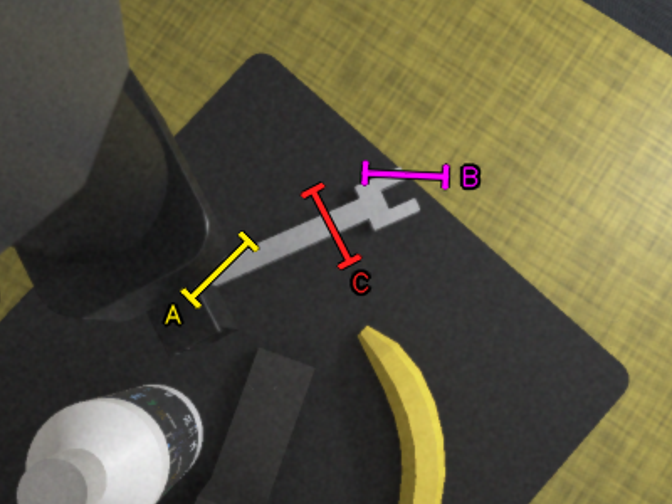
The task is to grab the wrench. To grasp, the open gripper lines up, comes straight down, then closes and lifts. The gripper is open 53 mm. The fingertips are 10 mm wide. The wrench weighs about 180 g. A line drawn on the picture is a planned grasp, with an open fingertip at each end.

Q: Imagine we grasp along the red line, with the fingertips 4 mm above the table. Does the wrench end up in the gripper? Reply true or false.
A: true
